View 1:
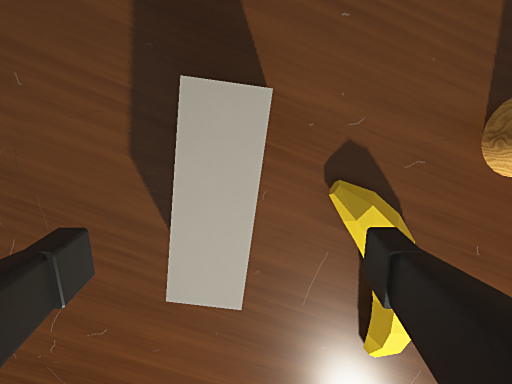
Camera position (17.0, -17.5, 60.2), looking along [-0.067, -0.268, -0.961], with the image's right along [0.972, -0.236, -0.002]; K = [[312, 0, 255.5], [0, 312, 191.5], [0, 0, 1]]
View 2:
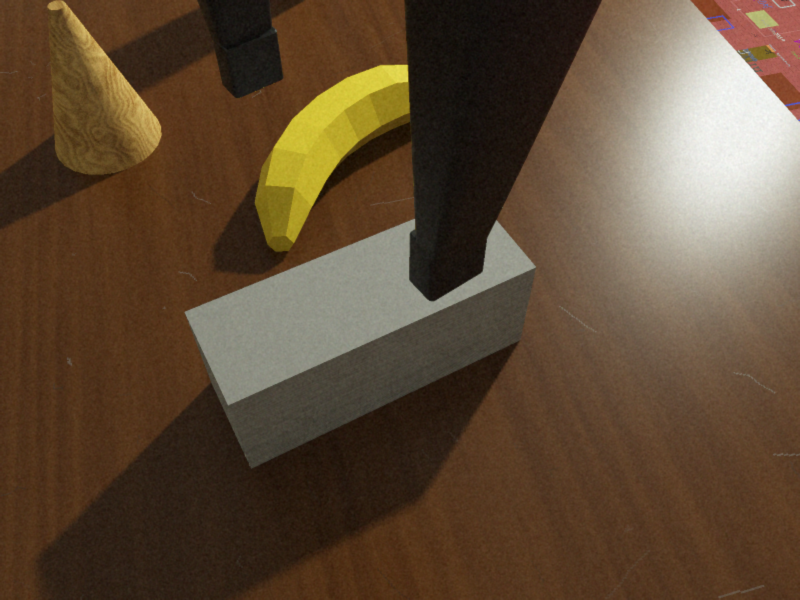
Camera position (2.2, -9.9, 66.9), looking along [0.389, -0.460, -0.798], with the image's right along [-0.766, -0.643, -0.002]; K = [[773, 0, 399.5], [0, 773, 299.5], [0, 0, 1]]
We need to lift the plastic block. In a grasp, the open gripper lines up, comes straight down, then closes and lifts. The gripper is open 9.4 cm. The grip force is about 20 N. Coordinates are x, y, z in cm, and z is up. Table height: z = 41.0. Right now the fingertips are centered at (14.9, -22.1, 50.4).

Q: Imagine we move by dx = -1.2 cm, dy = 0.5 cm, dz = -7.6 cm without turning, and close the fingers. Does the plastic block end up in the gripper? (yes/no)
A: yes
